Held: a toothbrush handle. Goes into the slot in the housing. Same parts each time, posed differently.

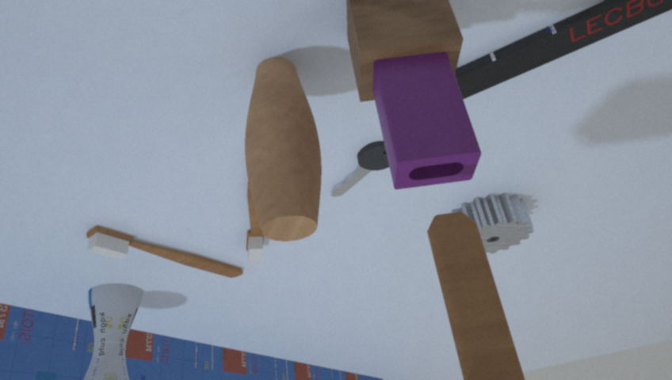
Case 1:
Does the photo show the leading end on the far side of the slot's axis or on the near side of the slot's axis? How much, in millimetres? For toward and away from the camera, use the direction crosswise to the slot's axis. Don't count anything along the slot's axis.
0.0 mm

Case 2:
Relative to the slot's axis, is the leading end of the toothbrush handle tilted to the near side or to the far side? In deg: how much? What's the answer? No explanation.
0°

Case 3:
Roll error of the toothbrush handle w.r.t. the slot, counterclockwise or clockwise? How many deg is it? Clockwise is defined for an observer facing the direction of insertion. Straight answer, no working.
0°

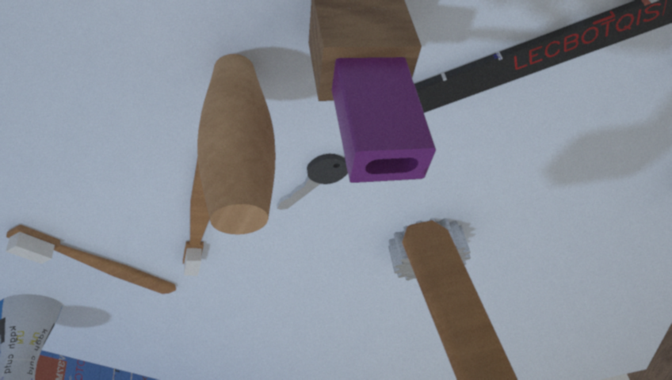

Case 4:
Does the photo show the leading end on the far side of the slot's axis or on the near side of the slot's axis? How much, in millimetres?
3.3 mm to the far side

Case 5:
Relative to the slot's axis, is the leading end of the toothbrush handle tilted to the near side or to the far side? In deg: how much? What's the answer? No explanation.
3° to the near side

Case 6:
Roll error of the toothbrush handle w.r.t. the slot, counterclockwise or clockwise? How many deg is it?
1° counterclockwise

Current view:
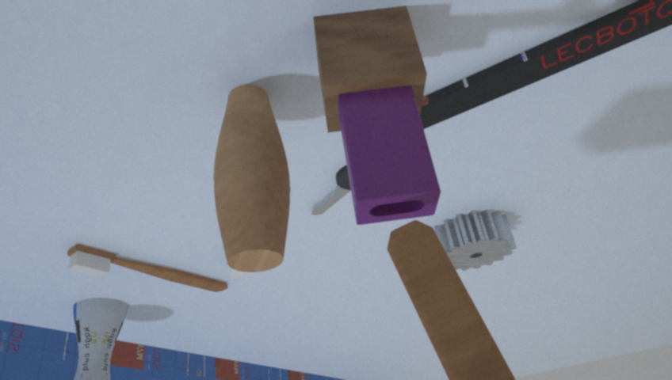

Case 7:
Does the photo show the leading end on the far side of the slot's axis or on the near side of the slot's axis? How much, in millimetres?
4.7 mm to the near side

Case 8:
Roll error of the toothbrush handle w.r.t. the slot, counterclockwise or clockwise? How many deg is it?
14° counterclockwise

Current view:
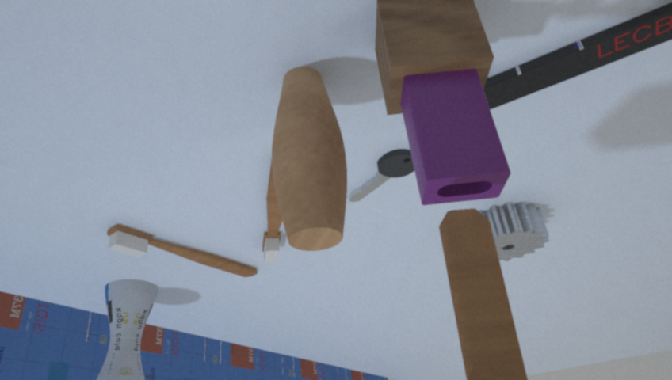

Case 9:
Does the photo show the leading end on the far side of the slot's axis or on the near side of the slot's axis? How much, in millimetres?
7.4 mm to the near side

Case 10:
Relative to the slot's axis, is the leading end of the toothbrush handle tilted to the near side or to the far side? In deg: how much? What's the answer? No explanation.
1° to the near side

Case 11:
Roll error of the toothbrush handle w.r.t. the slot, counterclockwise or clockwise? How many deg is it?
0°

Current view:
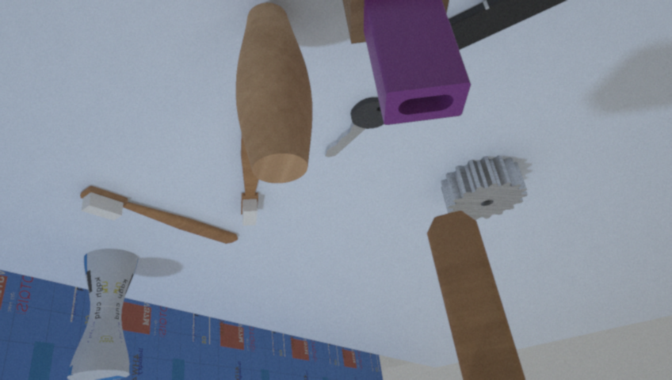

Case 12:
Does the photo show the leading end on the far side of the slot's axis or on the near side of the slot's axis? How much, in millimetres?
9.5 mm to the far side

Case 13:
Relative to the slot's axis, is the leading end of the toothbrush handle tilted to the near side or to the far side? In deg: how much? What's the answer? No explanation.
2° to the far side

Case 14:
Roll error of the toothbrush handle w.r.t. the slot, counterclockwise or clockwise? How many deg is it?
16° counterclockwise

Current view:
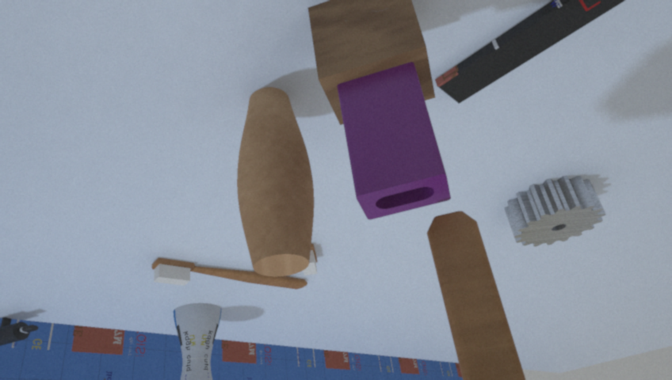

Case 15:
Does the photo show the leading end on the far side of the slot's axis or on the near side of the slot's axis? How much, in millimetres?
8.0 mm to the far side

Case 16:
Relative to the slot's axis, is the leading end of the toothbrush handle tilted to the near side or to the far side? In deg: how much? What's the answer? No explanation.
0°

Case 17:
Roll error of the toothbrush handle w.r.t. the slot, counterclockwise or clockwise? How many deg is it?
2° clockwise

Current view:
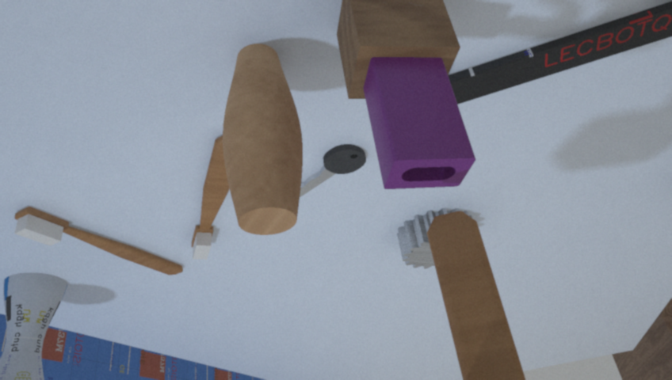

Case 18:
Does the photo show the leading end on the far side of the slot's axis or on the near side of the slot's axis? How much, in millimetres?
1.0 mm to the far side

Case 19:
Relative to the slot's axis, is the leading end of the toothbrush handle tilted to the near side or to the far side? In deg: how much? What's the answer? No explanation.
0°

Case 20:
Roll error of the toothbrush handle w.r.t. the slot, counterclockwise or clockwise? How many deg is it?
22° counterclockwise

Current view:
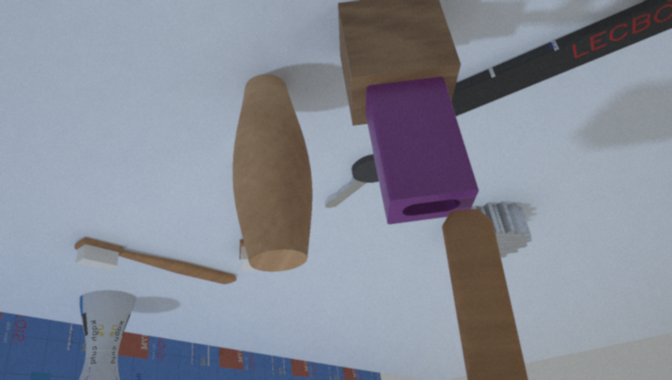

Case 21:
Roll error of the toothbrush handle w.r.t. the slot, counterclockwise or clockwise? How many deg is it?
0°
